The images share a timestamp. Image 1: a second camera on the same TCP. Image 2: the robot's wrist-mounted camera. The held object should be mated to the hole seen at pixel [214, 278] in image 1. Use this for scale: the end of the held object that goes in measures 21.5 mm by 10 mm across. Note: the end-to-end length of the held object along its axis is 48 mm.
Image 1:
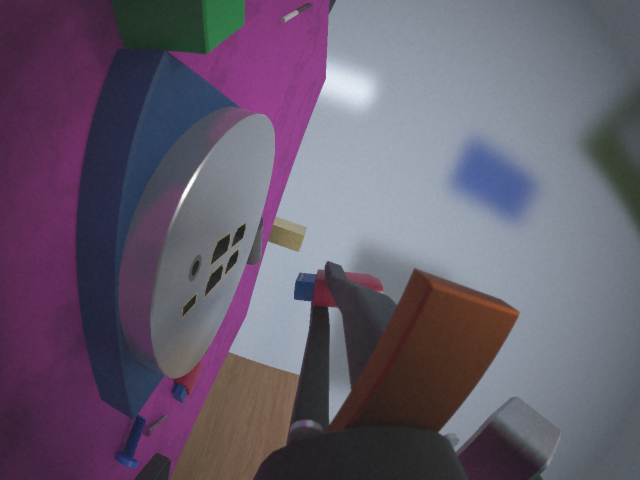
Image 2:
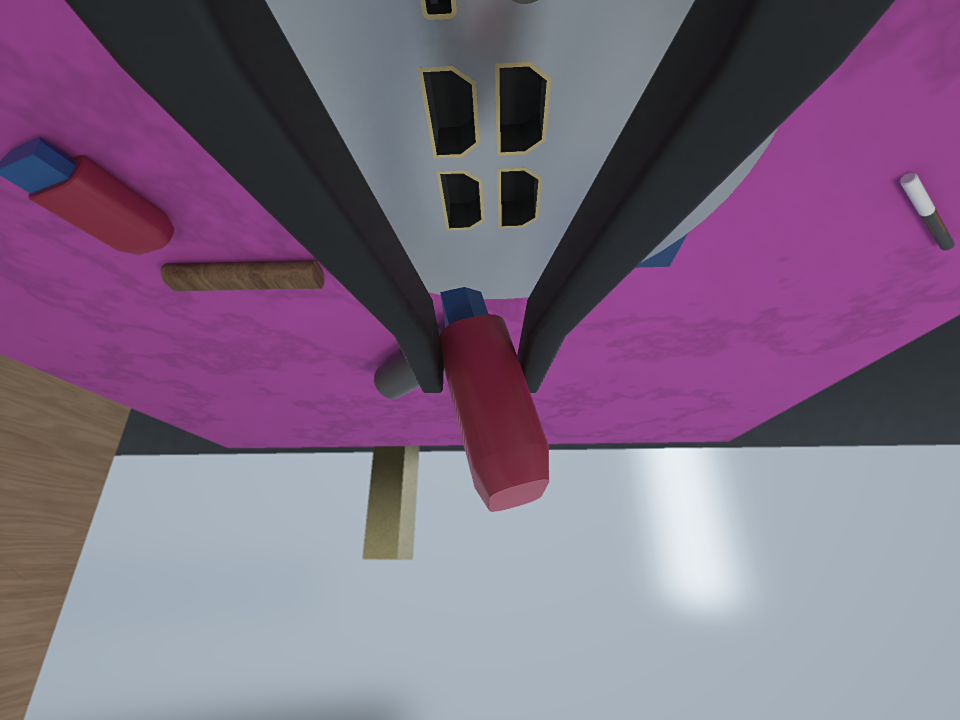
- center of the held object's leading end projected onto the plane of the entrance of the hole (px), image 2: (464, 193)
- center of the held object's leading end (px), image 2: (462, 313)
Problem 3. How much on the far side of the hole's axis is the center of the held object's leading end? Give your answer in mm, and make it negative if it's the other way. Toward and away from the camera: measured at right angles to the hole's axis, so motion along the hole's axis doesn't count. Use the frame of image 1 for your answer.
22.0
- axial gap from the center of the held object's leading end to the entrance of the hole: 41.2 mm
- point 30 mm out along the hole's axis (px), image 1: (270, 299)
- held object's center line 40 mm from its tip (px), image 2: (506, 459)
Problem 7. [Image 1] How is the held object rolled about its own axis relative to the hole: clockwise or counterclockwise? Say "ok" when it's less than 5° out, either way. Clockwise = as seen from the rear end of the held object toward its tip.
ok
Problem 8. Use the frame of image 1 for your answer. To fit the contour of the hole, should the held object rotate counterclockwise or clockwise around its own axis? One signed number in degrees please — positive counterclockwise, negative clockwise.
3
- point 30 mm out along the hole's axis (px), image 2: (448, 209)
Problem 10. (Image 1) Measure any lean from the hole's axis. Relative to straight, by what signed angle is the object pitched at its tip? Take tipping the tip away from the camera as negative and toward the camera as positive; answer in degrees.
-10°
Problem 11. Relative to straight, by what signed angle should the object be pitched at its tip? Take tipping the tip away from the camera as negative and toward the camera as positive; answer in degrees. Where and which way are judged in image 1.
+10°
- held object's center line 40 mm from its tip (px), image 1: (365, 291)
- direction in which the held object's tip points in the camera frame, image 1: [-0.99, -0.10, 0.05]
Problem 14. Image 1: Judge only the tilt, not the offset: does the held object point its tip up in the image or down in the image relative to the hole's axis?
down
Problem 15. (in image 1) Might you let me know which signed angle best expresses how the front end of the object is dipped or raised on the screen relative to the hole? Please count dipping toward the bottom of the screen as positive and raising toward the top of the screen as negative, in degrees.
+12°
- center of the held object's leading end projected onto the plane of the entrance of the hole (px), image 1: (231, 260)
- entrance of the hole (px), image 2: (452, 116)
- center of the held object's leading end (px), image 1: (297, 284)
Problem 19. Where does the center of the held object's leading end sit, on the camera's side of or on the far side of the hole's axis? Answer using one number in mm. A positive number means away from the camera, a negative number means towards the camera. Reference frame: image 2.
24.9
